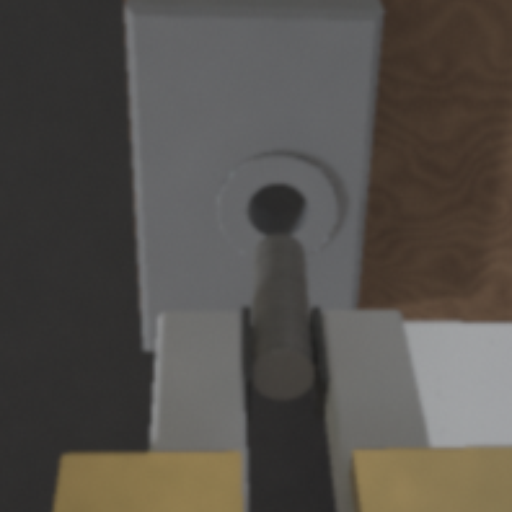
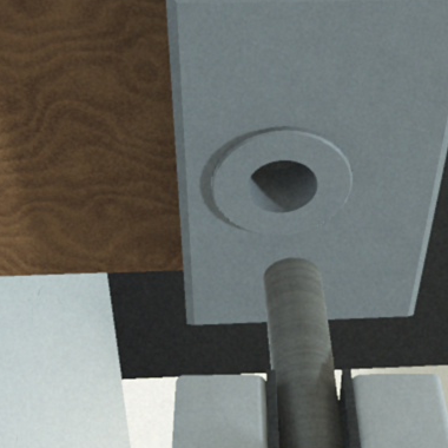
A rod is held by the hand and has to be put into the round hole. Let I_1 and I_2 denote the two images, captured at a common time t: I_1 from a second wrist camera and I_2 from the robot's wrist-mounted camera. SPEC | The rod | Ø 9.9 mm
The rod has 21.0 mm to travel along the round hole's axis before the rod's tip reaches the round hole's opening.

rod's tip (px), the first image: (279,256)
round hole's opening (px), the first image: (277,210)
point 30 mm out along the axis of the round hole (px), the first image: (280,286)
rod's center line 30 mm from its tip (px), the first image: (281,348)
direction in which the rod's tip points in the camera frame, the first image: [0.00, -0.52, 0.86]
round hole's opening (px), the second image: (282,187)
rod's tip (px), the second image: (292,277)
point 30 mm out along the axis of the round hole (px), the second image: (296,313)
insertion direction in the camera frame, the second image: [-0.09, -0.78, 0.62]
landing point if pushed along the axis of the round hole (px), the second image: (282,191)
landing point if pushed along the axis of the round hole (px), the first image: (277,206)
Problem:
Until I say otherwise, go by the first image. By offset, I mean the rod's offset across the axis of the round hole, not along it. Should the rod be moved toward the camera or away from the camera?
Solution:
away from the camera
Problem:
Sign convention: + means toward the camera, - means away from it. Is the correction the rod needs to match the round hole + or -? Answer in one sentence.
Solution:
The correction is -.
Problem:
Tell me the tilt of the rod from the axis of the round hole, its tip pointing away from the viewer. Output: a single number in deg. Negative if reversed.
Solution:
0
